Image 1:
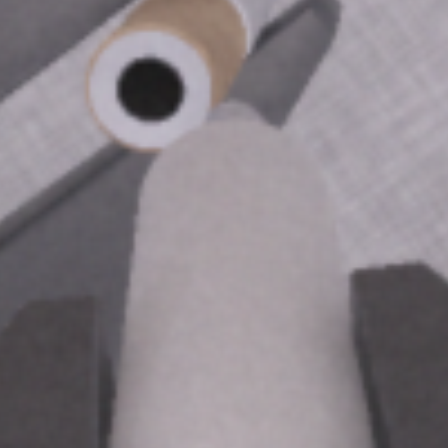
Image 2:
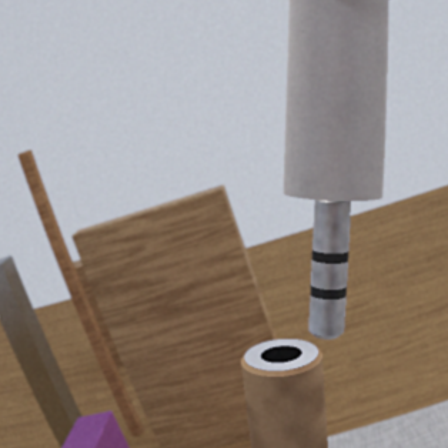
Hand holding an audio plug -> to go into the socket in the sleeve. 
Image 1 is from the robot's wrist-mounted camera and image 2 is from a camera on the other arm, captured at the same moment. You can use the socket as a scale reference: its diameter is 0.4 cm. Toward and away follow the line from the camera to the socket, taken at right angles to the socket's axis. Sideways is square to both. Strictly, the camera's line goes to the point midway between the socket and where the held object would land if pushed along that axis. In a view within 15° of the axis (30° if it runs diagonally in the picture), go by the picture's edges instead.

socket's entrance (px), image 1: (150, 89)
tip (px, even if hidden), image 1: (233, 127)
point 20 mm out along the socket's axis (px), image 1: (83, 180)
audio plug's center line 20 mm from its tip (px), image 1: (236, 249)
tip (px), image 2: (326, 335)
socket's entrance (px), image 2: (281, 354)
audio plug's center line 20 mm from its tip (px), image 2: (335, 131)
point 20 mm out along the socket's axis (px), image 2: (262, 145)
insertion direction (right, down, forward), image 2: [0.09, 0.99, 0.14]
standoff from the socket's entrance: 0.5 mm
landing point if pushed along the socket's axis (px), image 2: (326, 339)
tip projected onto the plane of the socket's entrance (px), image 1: (234, 125)

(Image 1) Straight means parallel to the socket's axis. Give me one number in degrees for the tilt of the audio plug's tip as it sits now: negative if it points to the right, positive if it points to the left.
+8°

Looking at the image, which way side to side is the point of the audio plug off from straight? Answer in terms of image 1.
Left
